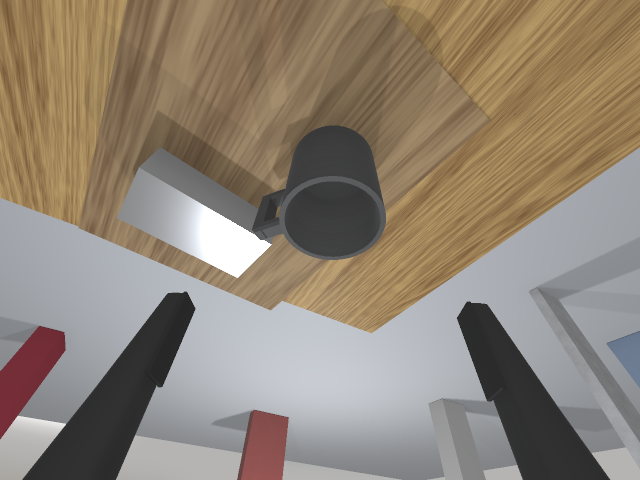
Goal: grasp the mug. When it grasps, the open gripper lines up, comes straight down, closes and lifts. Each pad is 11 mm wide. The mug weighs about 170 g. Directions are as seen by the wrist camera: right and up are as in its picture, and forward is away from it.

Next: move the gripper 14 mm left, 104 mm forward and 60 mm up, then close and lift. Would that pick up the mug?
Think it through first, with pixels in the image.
Open fingertips: (235, 192) and (373, 196)
Their height above the table: 44 mm
Way in: a finger hits the mug at (381, 221).
Answer: No.
